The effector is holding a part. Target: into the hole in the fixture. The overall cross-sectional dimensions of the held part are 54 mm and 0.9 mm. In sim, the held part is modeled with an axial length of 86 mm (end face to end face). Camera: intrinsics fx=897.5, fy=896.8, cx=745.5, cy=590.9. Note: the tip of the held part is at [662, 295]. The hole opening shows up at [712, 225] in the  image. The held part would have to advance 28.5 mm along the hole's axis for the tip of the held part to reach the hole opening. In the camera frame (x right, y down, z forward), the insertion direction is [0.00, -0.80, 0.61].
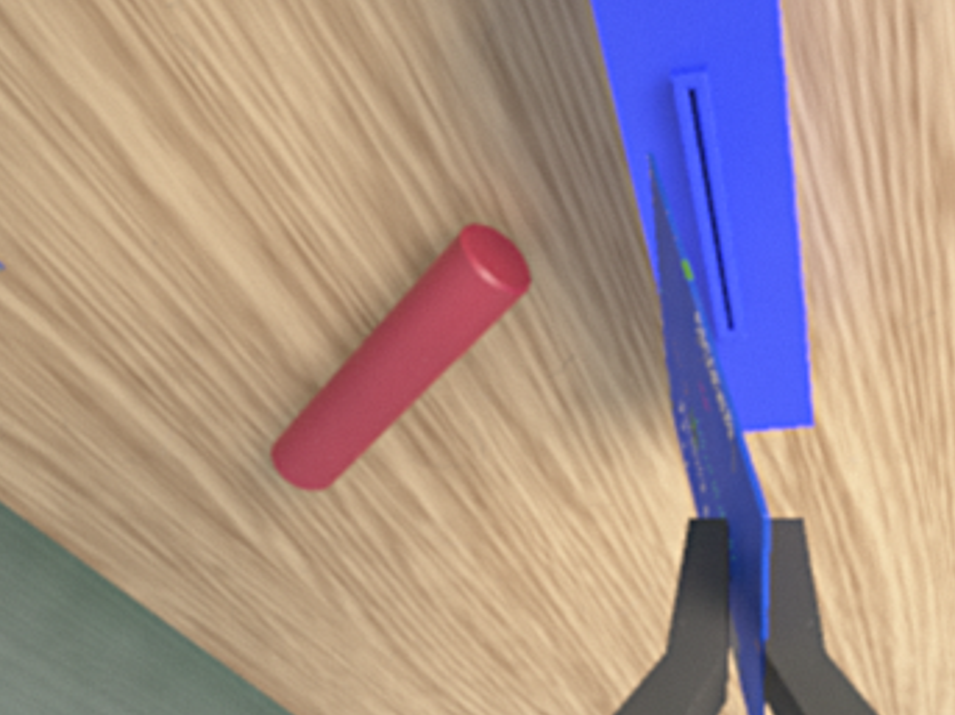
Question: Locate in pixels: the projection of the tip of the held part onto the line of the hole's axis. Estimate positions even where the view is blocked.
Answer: [709, 306]
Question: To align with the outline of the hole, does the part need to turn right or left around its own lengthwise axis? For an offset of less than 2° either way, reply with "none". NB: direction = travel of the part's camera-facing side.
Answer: Left
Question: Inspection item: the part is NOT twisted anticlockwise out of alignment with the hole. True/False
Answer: True
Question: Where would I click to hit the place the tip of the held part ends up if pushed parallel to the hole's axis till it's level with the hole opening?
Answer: [669, 214]
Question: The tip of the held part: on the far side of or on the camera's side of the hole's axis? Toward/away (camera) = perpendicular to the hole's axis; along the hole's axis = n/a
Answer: Camera's side
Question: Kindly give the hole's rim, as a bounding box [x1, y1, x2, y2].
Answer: [687, 95, 732, 328]
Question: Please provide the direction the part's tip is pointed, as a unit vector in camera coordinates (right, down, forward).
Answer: [-0.21, -0.76, 0.62]
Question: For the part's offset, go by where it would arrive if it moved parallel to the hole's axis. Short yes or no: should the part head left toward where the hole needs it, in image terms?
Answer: No
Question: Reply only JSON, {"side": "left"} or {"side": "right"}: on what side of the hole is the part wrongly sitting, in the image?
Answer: {"side": "left"}
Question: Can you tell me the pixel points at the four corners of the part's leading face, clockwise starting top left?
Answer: [647, 160], [653, 159], [673, 402], [669, 402]
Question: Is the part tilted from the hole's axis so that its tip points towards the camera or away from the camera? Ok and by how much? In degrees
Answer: 3° away
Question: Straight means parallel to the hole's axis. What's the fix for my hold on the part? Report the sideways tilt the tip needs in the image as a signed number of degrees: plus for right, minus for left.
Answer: 12°
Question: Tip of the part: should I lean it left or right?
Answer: Right.
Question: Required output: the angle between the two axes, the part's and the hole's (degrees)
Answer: 12
